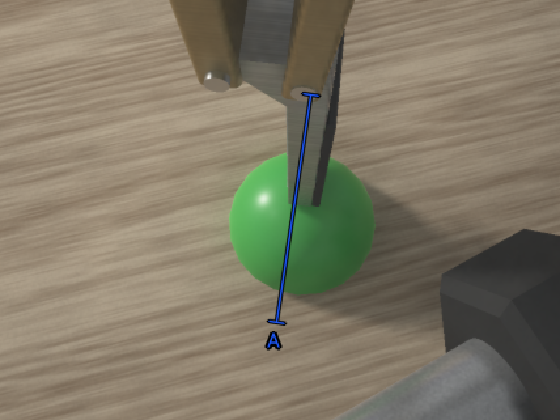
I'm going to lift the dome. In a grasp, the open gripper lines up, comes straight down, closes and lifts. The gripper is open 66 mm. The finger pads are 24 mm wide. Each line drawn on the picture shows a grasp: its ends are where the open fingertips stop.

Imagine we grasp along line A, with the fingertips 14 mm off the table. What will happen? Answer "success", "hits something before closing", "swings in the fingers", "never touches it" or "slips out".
slips out
